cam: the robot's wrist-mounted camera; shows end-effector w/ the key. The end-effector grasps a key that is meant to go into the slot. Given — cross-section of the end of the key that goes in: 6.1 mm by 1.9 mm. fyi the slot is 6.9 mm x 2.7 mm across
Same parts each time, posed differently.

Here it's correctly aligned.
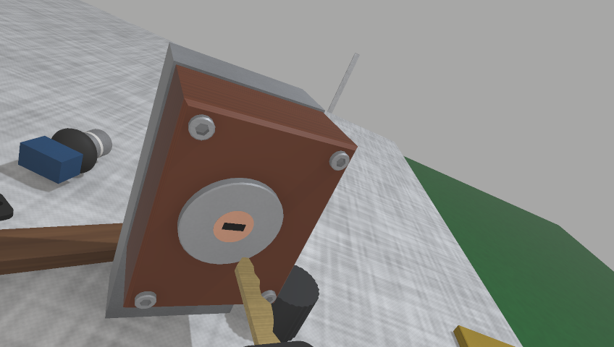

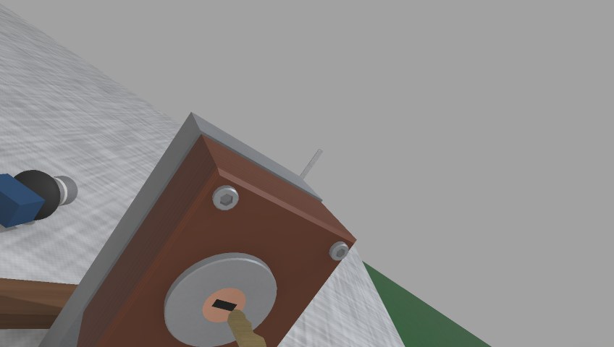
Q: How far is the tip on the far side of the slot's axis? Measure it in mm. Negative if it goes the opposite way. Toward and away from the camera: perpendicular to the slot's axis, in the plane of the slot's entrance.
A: 3
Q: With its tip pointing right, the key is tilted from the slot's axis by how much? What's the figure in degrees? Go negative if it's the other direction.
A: -5
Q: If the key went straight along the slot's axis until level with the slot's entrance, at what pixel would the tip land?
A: (234, 308)

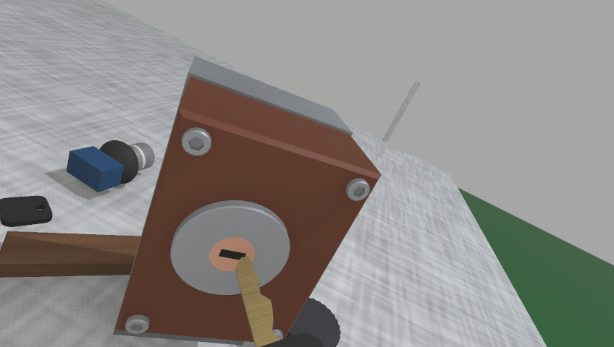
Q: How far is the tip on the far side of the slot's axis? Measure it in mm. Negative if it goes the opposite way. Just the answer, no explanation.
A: 1
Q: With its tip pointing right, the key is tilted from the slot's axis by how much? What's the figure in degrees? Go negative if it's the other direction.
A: -10
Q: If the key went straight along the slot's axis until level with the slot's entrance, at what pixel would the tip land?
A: (244, 256)

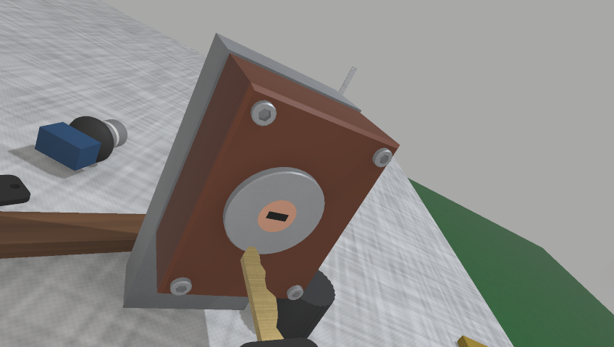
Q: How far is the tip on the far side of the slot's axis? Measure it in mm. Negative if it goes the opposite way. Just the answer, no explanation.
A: -4
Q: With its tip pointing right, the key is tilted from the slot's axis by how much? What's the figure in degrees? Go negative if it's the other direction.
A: 4
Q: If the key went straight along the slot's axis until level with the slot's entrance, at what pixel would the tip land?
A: (241, 221)

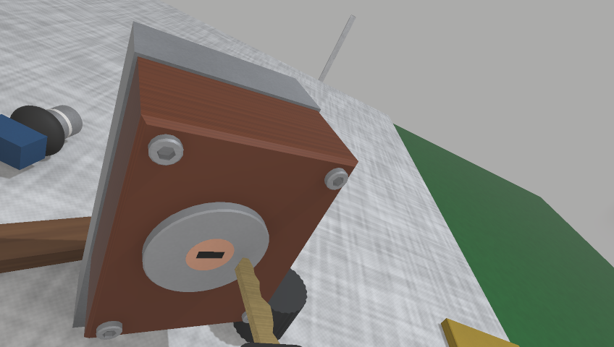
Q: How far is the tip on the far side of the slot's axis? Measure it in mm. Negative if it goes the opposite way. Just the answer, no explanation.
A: 5
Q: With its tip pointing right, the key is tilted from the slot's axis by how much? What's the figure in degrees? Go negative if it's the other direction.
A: 0
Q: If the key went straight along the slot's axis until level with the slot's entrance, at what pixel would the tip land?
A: (242, 256)

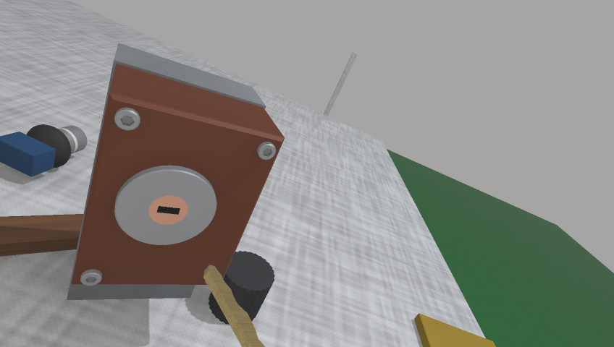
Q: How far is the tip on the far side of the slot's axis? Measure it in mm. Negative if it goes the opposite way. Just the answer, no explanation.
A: -6
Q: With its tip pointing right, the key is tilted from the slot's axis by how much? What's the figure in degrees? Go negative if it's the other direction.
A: -15
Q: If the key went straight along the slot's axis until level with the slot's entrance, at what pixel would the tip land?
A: (194, 191)

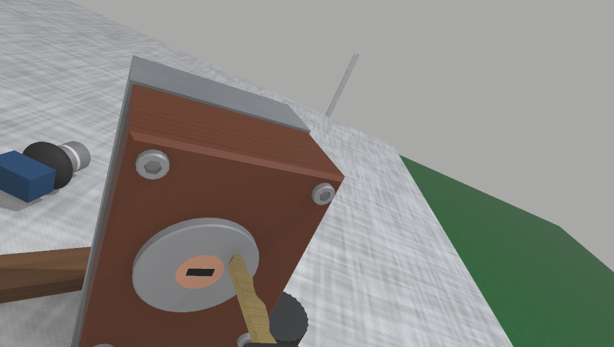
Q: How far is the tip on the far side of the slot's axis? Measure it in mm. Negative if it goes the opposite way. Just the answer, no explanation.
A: -2
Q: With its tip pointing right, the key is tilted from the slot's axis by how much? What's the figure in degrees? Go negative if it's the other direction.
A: -3
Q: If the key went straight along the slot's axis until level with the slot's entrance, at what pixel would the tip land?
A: (235, 256)
